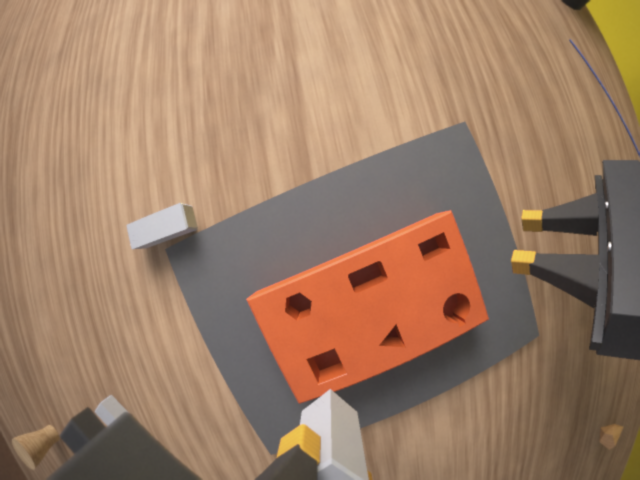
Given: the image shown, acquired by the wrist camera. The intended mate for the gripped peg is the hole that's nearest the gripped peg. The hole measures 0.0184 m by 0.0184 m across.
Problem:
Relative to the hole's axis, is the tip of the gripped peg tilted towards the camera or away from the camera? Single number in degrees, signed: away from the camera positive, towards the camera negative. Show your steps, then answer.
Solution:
If it were straight, the gripped peg would be seen about 33° from end-on
It's seen about 33° from end-on
Its back end leans 33 - 33 = 0°
Answer: 0

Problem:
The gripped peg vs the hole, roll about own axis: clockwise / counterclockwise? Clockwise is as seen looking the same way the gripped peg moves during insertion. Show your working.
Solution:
Across its tip, its midline runs from [317, 419] to [342, 401]
Matched to the hole, that would run from [314, 415] to [345, 405]
So it's rolled about 20° counterclockwise
Answer: counterclockwise

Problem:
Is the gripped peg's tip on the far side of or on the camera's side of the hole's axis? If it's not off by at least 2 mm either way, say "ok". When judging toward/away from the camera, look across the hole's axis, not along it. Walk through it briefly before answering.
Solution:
Tip at [329, 410], hole at [326, 366]
Gap along the axis ≈ 44.9 mm
Pushed straight in, it lands at [329, 371]
Its miss has a component of 4.7 px away from the camera
Scale that way ≈ 1.46 px/mm
Offset = 4.7 / 1.46 = 3.2 mm
Answer: far side

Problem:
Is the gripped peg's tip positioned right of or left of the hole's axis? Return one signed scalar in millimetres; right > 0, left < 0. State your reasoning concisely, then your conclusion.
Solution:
Tip at [329, 410], hole at [326, 366]
Gap along the axis ≈ 44.9 mm
Pushed straight in, it lands at [329, 371]
Its miss has a component of 2.5 px right
Scale that way ≈ 1.66 px/mm
Offset = 2.5 / 1.66 = 1.5 mm
Answer: 1.5

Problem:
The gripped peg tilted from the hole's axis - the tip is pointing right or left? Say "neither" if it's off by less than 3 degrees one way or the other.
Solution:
neither
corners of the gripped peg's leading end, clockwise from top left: [305, 409], [330, 390], [353, 410], [328, 429]
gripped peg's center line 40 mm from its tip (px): [330, 466]
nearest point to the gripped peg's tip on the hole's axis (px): [326, 405]
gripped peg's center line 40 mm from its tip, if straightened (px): [330, 466]
